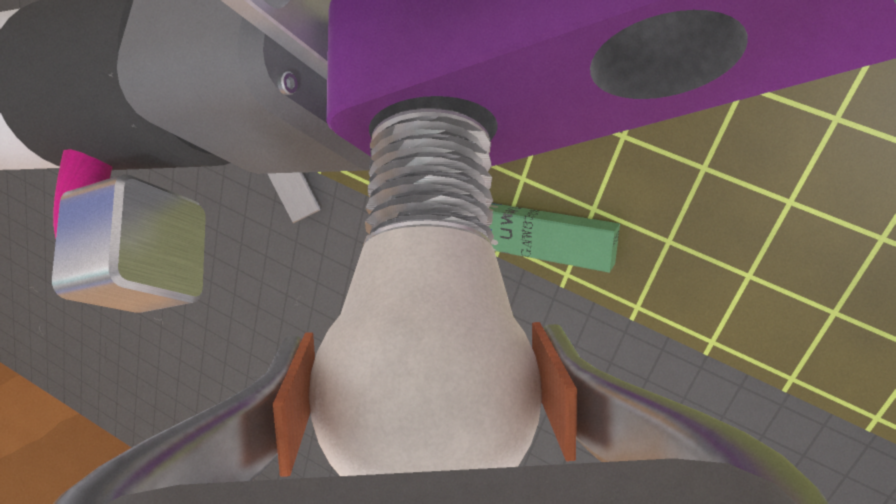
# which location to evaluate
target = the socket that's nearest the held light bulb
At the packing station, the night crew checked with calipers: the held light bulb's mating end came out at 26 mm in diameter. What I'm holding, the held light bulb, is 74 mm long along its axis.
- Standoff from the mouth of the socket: 0.001 m
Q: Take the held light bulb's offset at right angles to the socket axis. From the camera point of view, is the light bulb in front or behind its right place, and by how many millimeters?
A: Behind, 2 mm
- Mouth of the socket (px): (433, 130)
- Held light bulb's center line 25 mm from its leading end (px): (428, 248)
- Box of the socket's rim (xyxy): [368, 96, 497, 159]
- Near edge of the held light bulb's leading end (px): (429, 108)
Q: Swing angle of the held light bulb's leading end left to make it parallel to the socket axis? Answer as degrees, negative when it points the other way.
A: 3
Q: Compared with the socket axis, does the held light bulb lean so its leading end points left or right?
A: Right
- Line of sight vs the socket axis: 61°
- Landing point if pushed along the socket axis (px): (430, 135)
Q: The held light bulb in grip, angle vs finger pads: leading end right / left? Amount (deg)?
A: 4° right
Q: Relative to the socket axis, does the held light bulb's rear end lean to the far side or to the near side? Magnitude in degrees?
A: 3° to the near side
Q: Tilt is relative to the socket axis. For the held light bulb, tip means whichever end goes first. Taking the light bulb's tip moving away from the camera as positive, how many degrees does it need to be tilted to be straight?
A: -3°
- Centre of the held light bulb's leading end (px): (430, 139)
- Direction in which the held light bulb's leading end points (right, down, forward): [0.01, -0.93, 0.37]
